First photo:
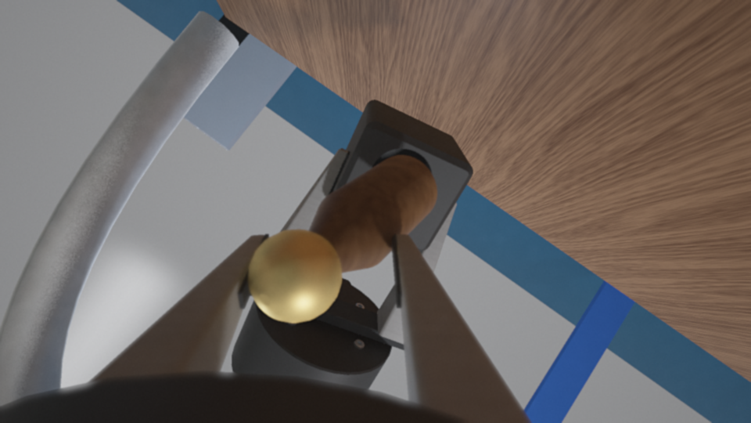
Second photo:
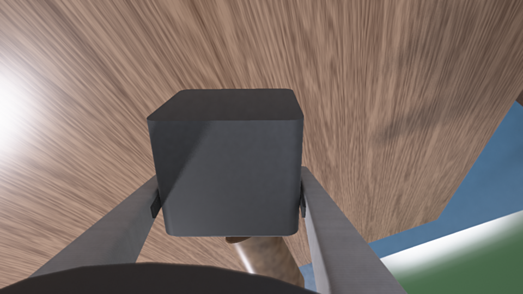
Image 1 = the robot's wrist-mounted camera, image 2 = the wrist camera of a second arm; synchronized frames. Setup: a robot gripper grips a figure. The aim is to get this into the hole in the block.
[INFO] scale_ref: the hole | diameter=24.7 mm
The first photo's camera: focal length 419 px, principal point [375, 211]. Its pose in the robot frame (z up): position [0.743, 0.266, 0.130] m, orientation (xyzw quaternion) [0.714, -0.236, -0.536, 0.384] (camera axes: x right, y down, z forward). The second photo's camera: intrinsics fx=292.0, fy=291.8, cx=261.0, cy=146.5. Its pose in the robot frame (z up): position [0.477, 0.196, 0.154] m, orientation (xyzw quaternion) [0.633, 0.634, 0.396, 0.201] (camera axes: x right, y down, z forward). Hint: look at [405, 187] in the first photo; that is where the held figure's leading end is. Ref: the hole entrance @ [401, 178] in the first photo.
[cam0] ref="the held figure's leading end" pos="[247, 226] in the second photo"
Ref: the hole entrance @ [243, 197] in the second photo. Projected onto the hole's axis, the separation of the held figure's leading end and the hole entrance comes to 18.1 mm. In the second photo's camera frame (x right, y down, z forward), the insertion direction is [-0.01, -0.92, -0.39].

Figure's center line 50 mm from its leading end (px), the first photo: [324, 252]
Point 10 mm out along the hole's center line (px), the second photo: [244, 216]
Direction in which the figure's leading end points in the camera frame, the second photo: [-0.45, -0.88, -0.15]
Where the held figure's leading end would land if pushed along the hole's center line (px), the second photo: [246, 192]
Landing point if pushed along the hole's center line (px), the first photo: [402, 170]

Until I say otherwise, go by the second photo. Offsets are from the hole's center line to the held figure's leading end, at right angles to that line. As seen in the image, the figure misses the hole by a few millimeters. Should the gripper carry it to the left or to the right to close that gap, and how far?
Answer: To the left, 1.5 mm

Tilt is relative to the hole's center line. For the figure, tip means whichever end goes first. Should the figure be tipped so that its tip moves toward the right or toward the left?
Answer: Its tip should move toward the right.

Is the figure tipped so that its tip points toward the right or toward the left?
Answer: Its tip points toward the left.

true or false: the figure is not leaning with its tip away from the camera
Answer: false

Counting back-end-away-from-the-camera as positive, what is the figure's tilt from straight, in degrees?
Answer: -15 degrees

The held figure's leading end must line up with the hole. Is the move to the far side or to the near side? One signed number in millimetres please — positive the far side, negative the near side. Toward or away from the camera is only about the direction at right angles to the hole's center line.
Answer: -3.3
